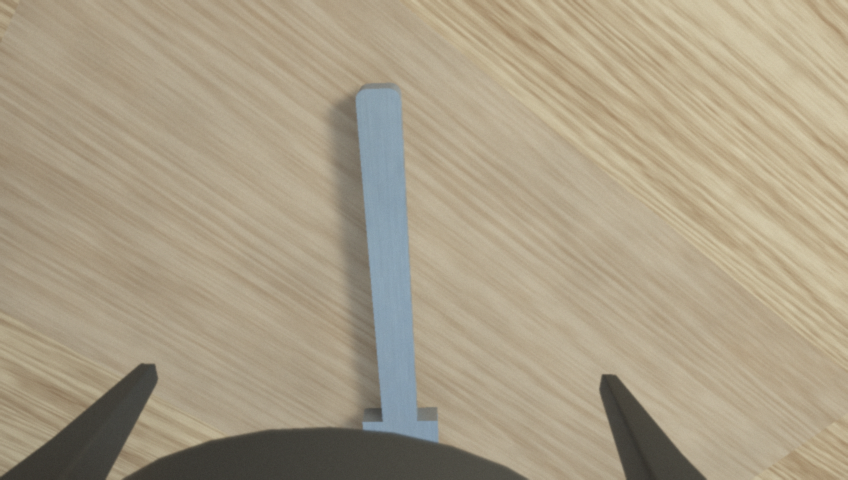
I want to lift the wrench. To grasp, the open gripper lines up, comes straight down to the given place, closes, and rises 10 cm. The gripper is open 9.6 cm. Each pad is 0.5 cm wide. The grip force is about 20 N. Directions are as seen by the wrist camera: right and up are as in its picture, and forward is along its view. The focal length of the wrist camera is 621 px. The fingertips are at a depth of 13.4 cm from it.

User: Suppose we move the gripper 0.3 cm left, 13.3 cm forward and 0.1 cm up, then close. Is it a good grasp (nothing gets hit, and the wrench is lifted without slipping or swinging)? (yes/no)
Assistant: yes

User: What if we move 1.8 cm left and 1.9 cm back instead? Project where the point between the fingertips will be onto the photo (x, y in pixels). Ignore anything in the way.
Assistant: [273, 398]

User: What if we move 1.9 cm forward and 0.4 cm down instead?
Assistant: [383, 376]
